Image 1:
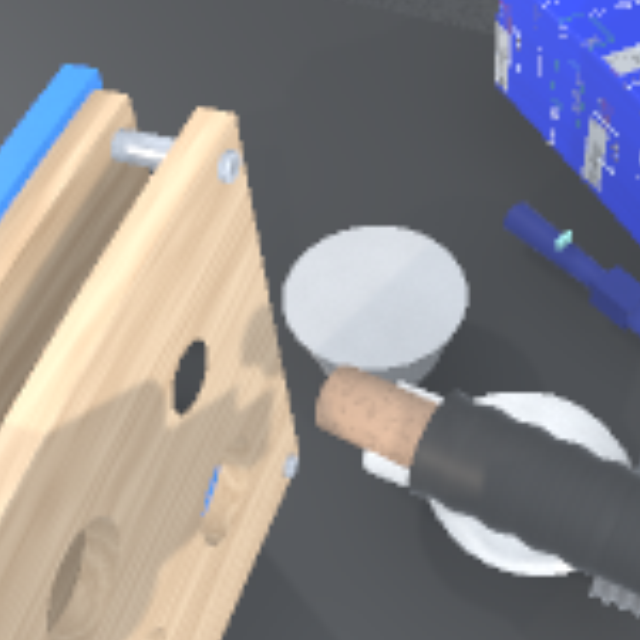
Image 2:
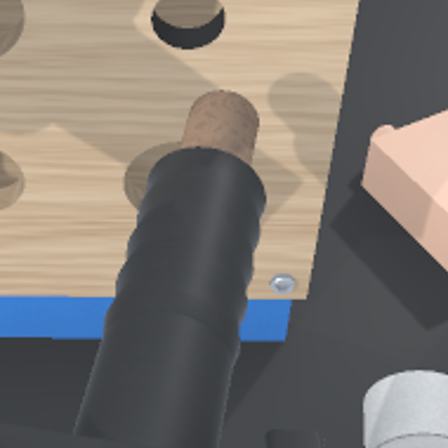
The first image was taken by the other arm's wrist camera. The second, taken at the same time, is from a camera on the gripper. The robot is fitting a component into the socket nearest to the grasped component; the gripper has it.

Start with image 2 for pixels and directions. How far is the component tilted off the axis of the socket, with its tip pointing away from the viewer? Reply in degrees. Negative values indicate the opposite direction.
4

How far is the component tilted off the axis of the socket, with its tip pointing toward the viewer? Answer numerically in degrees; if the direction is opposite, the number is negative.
-4

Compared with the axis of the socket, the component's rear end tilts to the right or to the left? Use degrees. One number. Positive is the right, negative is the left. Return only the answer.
-11

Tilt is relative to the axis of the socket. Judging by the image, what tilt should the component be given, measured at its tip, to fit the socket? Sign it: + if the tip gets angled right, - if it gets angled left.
-11°

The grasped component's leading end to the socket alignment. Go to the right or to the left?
left

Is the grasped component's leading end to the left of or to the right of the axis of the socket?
right

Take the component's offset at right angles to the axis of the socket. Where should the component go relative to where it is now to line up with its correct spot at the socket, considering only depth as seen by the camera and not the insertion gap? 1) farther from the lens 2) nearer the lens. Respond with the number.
2

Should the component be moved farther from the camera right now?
No

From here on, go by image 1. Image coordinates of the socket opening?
(190, 376)

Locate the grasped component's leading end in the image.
(332, 395)

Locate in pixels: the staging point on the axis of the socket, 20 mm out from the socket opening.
(311, 409)

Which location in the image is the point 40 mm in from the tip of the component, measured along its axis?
(571, 503)

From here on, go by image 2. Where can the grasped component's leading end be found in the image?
(224, 117)

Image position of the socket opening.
(188, 19)

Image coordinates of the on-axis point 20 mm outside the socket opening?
(191, 96)

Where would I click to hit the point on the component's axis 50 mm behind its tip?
(162, 371)

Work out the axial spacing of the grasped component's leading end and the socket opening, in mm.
21.3 mm

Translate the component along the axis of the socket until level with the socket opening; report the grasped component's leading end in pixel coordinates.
(218, 35)

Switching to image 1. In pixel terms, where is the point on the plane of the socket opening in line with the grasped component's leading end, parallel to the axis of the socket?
(207, 361)
